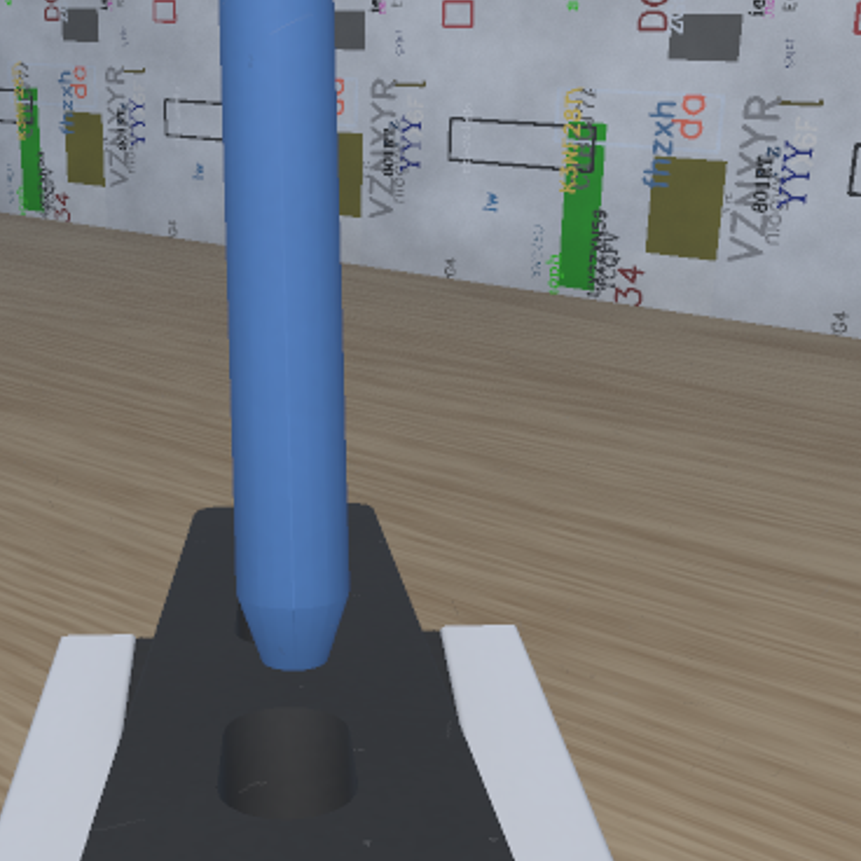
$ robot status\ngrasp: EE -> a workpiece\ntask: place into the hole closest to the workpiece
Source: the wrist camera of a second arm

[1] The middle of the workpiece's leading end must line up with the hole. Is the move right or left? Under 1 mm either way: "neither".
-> neither
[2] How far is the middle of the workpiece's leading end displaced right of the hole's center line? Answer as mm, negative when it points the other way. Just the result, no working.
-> 1
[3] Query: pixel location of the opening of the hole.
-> (286, 757)
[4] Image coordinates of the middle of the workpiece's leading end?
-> (294, 645)
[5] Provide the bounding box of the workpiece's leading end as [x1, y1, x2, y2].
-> [261, 624, 327, 670]
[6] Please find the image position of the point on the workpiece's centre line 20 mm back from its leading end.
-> (283, 284)
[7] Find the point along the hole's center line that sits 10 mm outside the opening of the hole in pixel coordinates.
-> (281, 578)
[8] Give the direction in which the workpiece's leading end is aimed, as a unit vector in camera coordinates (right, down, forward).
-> [0.03, 1.00, 0.03]
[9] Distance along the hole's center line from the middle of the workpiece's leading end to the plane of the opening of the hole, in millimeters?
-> 6 mm
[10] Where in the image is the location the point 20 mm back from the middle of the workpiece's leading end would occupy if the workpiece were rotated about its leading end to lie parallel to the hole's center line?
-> (282, 284)
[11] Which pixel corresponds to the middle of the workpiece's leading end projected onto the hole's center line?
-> (283, 646)
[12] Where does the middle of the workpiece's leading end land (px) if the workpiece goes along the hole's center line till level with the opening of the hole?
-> (297, 757)
